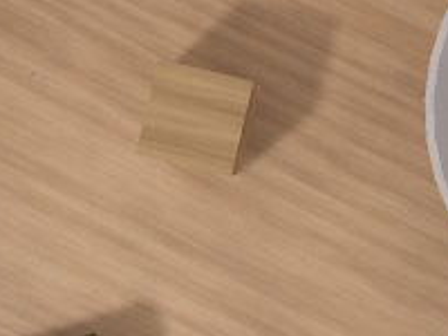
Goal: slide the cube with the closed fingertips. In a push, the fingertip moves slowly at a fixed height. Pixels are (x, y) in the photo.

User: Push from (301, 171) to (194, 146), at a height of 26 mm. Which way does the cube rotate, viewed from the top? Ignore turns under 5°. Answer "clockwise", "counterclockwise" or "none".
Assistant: clockwise
